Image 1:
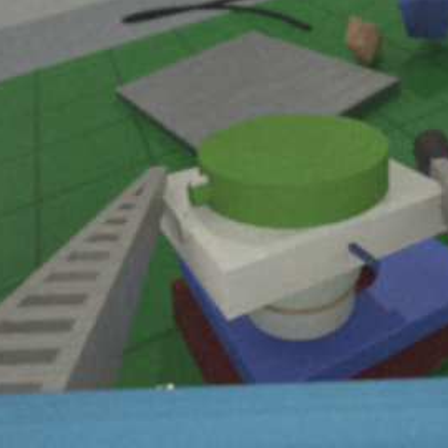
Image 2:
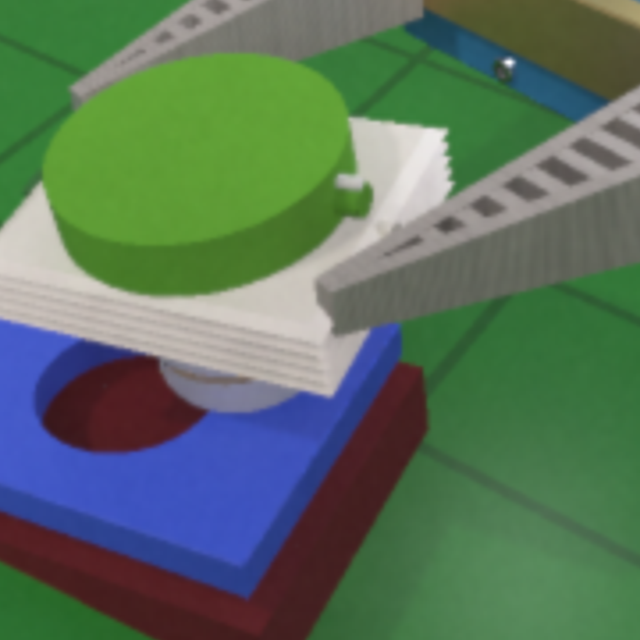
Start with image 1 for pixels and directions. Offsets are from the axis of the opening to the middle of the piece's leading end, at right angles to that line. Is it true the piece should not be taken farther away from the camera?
No
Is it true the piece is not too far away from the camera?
Yes
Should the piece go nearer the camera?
No
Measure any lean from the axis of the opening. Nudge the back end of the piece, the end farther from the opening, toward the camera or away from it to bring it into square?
Toward the camera
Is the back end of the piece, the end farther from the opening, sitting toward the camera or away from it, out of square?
Away from it
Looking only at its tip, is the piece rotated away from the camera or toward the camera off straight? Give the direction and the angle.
Toward the camera, 5.5°
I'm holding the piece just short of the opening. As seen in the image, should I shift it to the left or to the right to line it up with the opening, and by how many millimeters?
To the right, 7 mm
